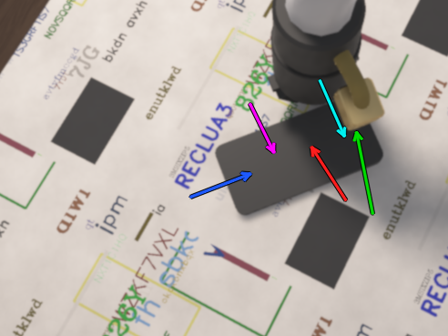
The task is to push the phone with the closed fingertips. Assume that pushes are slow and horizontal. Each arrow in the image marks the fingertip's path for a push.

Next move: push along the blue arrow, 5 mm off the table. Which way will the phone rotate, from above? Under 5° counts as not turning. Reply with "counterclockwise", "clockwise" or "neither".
neither
